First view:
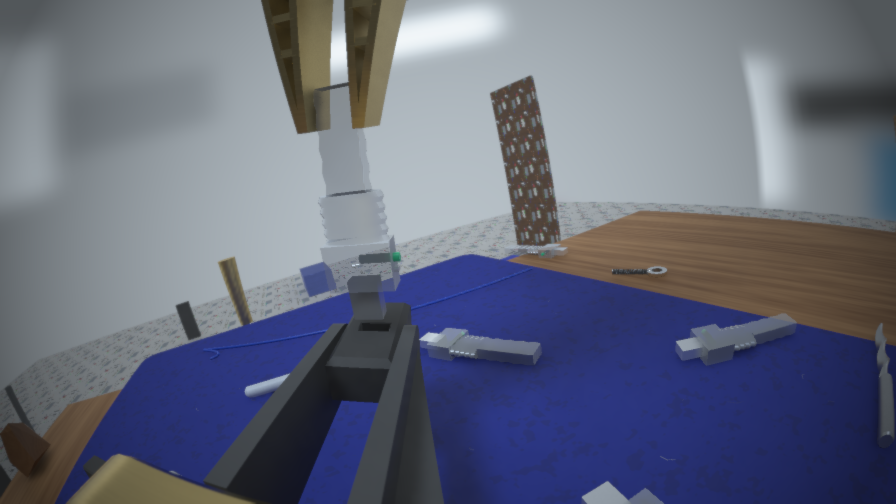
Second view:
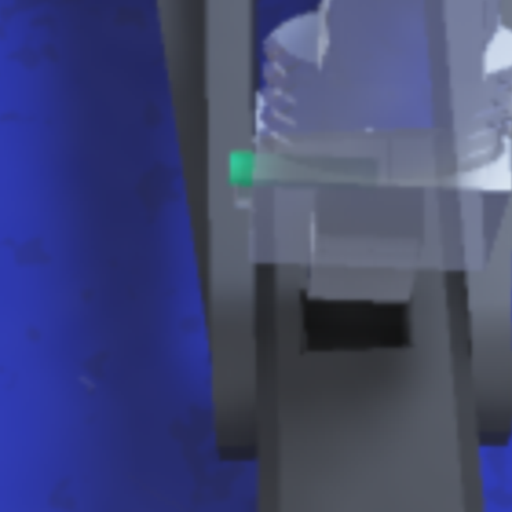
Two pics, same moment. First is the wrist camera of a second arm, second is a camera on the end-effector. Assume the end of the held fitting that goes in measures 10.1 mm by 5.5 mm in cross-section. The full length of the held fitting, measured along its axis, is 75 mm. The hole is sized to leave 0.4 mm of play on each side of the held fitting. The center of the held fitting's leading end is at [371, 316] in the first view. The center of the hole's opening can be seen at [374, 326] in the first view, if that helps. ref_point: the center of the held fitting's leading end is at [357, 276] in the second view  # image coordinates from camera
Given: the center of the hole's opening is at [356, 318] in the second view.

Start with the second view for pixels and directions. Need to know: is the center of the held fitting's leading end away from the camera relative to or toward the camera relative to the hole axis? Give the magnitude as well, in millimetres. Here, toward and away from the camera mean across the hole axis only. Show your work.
The second view: tip at [357, 276], hole at [356, 318]
The first view: tip at [371, 316], hole at [374, 326]
Let g be the gap along the axis, d the offset away from the second view's camera, and s the offset to the right in the second view
s ≈ 0.1 mm
In the second view it looks 4.1 mm out along the axis: 0.35 g + 0.94 d = 4.1
In the first view it looks 3.6 mm out along the axis: 0.89 g - 0.44 d + 0.14 s = 3.6
Solving: g = 5.2 mm, d = 2.4 mm
Final answer: 2.4 mm away
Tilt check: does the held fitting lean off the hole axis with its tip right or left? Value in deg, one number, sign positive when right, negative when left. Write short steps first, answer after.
Tip at [357, 276]
30 mm back along its center line: [386, 122]
If it were straight, that would be at [361, 140]
The difference has a component of 25.6 px right
At about 11.7 px/mm, that's 25.6 / 11.7 = 2.2 mm
Its back end leans asin(2.2 / 30) = 4° that way, so its tip points left
Final answer: -4
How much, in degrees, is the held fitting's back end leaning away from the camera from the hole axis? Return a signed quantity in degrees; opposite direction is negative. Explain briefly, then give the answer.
If it were straight, the held fitting would be seen about 22° from end-on
It's seen about 26° from end-on
Its back end leans 26 - 22 = 4° away from the camera, so its tip points toward the camera
Final answer: +4
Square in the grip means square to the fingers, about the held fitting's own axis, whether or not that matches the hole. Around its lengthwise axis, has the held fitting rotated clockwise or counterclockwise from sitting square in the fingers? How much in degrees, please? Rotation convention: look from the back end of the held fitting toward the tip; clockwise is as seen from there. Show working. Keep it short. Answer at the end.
Across its tip, its midline runs from [310, 274] to [405, 278]
Square in the fingers, that would run from [310, 274] to [405, 278]
So it's rolled about 0°
Final answer: 0°
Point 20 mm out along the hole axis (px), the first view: [369, 273]
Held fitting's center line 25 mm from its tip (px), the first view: [357, 247]
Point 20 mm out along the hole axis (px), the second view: [357, 239]
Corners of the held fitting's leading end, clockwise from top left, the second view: [311, 250], [405, 254], [405, 301], [309, 298]
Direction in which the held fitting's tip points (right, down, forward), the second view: [-0.11, 0.60, 0.79]
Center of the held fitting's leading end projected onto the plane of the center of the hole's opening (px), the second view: [357, 295]
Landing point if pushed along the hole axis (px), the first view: [372, 329]
